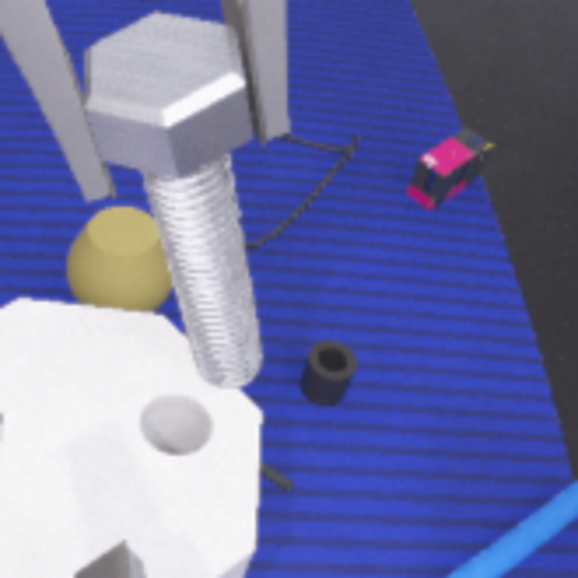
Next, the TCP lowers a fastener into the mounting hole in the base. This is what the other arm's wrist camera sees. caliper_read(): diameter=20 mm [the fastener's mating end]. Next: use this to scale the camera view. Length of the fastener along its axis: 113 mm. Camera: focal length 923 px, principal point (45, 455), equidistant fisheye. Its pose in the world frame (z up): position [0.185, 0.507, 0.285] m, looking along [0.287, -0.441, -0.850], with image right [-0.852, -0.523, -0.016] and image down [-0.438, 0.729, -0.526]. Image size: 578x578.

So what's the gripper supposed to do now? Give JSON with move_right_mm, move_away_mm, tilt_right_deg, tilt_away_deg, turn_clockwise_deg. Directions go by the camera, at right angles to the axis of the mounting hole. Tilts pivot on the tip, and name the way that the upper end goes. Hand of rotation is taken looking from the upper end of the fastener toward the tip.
{"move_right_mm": -11.0, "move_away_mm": -19.5, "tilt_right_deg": 13, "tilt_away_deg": 8, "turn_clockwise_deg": 0}
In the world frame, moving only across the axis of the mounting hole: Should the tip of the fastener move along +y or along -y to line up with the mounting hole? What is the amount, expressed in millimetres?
+y, 21.8 mm
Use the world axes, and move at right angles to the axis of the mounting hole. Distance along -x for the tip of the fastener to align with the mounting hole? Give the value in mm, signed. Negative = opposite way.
-5.1
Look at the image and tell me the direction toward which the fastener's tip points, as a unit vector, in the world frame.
[-0.18, -0.20, -0.96]
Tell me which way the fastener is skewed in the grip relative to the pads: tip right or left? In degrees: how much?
0°
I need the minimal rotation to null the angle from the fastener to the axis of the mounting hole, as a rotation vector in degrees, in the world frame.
[12, -11, 0]
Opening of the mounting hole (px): (176, 424)
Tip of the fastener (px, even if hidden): (228, 361)
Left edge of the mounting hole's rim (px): (139, 416)
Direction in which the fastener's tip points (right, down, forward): [0.28, 0.44, 0.85]
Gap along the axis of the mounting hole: 8.7 mm
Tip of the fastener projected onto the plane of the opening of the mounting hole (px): (224, 379)
